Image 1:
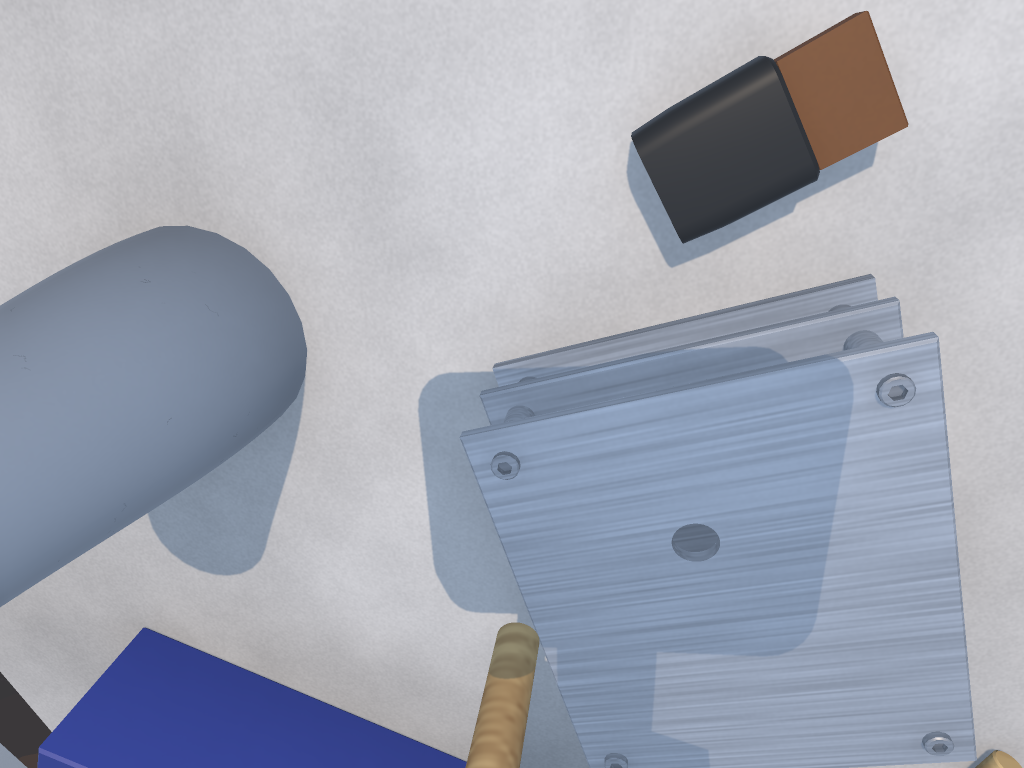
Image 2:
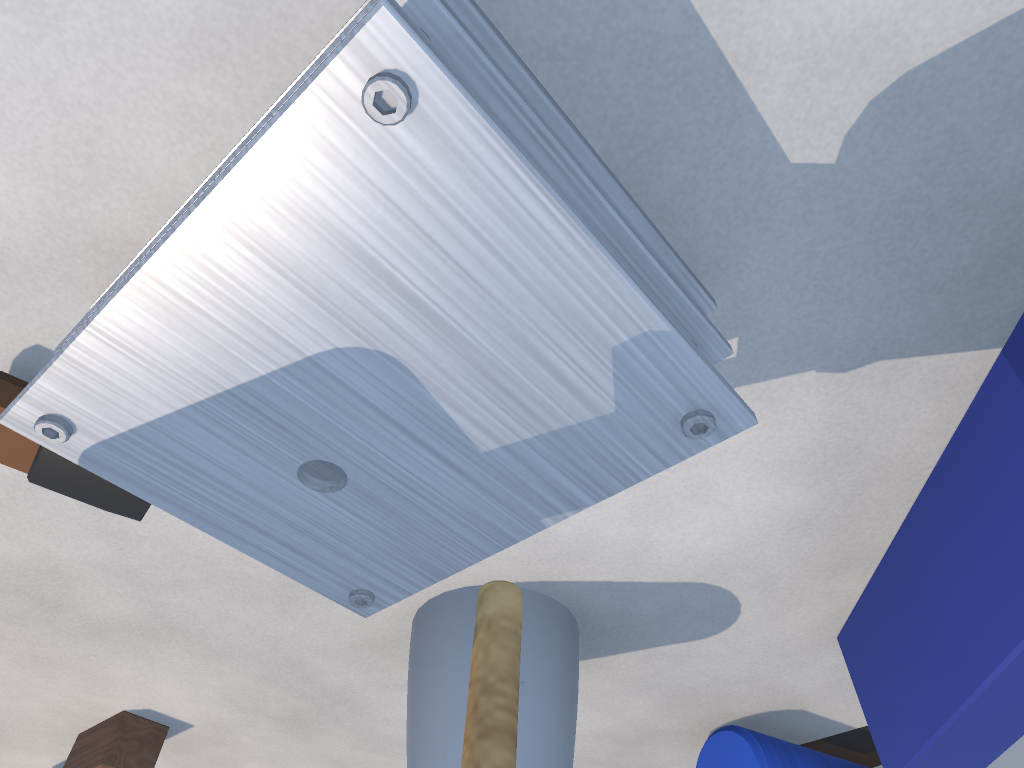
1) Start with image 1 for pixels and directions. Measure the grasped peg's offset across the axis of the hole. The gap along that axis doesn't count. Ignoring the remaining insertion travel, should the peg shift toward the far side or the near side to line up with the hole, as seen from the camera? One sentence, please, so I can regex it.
It should shift toward the near side.

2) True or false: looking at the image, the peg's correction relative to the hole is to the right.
True

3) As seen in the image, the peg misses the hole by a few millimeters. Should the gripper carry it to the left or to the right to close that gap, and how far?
To the right, 25.1 mm

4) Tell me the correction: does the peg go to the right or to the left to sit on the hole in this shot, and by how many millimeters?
To the right, 25.1 millimeters
